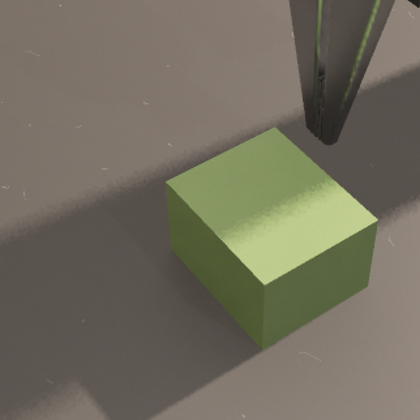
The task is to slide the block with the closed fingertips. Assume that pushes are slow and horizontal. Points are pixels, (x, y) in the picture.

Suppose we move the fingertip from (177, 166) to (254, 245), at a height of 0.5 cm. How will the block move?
It slides along with almost no turn.
